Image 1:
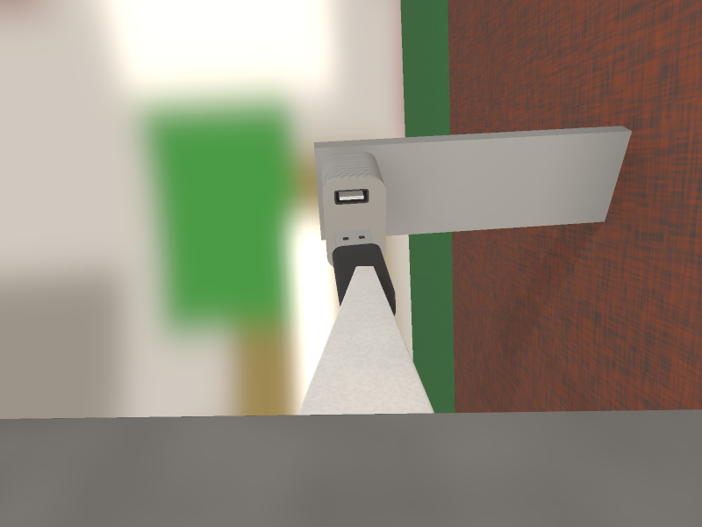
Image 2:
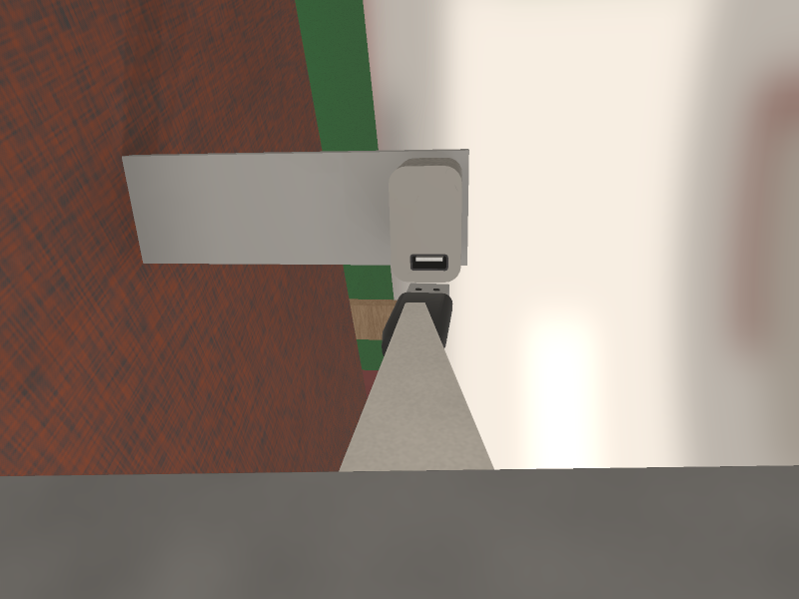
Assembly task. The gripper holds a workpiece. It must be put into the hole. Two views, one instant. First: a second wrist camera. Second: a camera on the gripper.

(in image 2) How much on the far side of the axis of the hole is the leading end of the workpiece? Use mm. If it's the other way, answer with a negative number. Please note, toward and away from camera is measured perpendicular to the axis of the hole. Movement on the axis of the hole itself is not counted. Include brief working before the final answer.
Image 2: tip at (429, 290), hole at (429, 262)
Image 1: tip at (351, 235), hole at (351, 196)
Let g be the gap along the axis, d the offset away from image 2's camera, and s the offset to the right in image 2
s ≈ 2.1 mm
In image 2 it looks 8.2 mm out along the axis: 0.29 g + 0.96 d - 0.02 s = 8.2
In image 1 it looks 12.8 mm out along the axis: 0.42 g - 0.86 d - 0.29 s = 12.8
Solving: g = 30.6 mm, d = -0.7 mm
Answer: -0.7
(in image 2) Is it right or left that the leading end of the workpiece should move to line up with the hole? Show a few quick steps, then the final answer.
Tip at (429, 290), hole at (429, 262)
Gap along the axis ≈ 30.4 mm
Pushed straight in, it lands at (435, 262)
Its miss has a component of 5.8 px right
Scale that way ≈ 2.79 px/mm
Offset = 5.8 / 2.79 = 2.1 mm
Answer: left
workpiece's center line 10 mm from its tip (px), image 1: (355, 250)
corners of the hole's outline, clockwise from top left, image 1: (335, 192), (366, 190), (367, 201), (336, 203)
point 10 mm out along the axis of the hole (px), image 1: (353, 207)
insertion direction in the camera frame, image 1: [-0.08, -0.53, 0.84]
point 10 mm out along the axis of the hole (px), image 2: (427, 270)
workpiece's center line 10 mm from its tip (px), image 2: (426, 301)
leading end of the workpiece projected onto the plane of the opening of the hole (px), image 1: (346, 197)
